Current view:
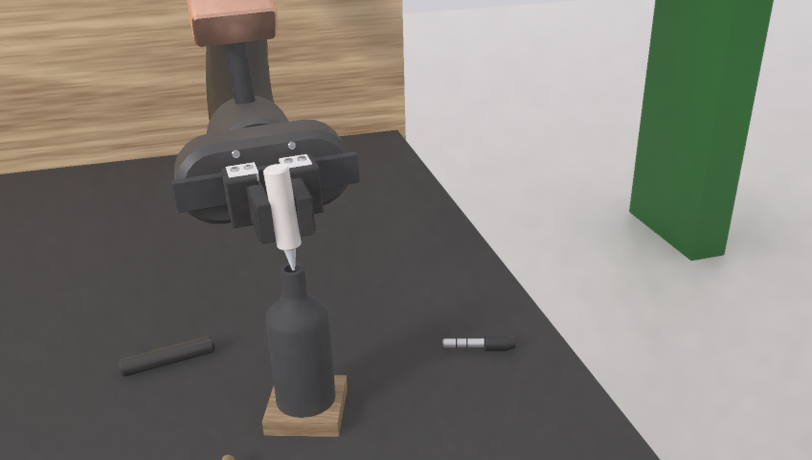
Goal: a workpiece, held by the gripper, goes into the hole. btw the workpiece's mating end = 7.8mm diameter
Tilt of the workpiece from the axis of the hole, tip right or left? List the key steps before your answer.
Tip at [293, 269]
50 mm back along its center line: [279, 189]
If it were straight, that would be at [285, 190]
The difference has a component of 5.6 px left
At about 1.86 px/mm, that's 5.6 / 1.86 = 3.0 mm
Its back end leans asin(3.0 / 50) = 3° that way, so its tip points right
So: right
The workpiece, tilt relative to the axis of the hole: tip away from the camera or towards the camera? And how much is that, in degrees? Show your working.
If it were straight, the workpiece would be seen about 61° from end-on
It's seen about 62° from end-on
Its back end leans 62 - 61 = 1° away from the camera, so its tip points towards the camera
So: 1° towards
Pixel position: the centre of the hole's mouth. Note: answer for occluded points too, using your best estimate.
[292, 268]
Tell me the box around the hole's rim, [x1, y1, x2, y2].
[283, 264, 300, 272]
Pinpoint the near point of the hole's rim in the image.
[292, 272]
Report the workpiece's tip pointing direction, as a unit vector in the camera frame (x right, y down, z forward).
[0.09, 0.90, 0.44]
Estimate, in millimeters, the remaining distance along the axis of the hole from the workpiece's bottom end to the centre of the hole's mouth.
1.2 mm
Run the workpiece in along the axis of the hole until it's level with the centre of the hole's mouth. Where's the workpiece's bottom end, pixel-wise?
[293, 271]
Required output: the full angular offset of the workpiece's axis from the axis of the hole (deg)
4
